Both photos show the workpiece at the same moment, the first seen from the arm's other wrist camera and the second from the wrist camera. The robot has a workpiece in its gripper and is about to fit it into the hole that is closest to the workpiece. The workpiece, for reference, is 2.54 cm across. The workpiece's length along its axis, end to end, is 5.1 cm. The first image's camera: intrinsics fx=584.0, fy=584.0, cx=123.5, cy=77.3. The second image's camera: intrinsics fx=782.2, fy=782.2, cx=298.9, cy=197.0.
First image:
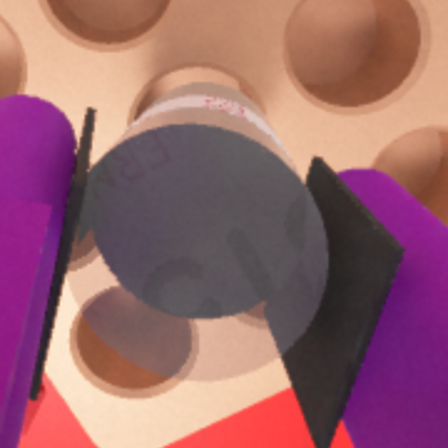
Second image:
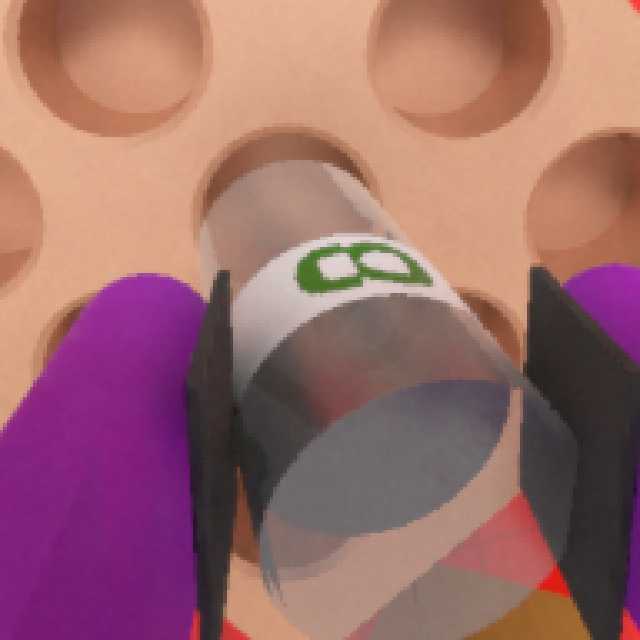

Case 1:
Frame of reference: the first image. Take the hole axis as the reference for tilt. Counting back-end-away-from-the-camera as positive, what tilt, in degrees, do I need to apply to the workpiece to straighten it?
9 degrees
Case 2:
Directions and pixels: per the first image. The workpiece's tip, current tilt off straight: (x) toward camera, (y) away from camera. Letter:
y
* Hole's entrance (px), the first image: (197, 131)
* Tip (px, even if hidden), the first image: (203, 151)
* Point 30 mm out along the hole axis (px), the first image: (215, 189)
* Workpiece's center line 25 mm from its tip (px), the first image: (199, 186)
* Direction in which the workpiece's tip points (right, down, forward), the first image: [0.16, -0.07, 0.98]
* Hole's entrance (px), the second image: (288, 219)
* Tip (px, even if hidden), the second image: (291, 248)
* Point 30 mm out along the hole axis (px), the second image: (298, 297)
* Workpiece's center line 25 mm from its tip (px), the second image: (339, 345)
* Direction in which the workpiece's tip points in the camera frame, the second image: [-0.21, -0.35, 0.91]
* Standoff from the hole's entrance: 13 mm
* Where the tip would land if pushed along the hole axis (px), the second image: (288, 220)
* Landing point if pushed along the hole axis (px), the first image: (197, 130)
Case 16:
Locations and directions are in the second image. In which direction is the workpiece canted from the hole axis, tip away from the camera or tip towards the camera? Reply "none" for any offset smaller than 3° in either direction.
Towards
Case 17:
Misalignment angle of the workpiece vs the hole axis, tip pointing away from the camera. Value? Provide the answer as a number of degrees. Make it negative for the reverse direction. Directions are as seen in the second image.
-7
